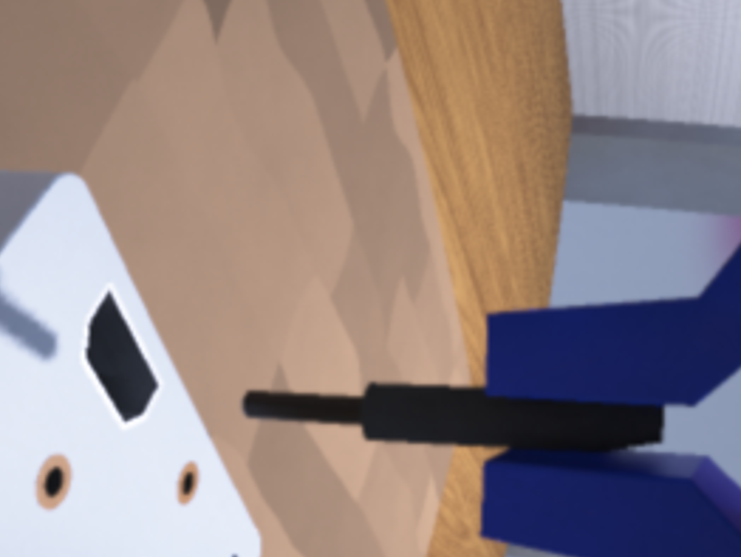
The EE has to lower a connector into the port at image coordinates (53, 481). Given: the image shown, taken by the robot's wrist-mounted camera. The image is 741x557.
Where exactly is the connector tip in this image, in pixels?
(245, 403)

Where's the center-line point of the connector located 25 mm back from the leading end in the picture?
(421, 414)

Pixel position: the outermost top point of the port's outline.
(57, 466)

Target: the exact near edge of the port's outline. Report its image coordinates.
(44, 480)

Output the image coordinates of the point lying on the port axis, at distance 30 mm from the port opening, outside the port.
(247, 532)

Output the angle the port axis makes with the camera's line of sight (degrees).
54

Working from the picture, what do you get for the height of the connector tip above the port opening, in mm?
21.5

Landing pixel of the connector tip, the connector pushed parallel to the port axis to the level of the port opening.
(117, 380)

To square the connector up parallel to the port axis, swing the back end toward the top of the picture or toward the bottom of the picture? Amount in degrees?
5 degrees down

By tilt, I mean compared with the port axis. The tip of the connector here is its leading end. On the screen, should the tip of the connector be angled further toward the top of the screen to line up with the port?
Yes

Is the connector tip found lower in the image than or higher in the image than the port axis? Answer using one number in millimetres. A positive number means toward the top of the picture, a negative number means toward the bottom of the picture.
16.5

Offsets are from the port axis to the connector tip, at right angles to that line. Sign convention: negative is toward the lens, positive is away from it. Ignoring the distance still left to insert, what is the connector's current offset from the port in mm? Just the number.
10.3

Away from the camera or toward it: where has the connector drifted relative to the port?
Away from it
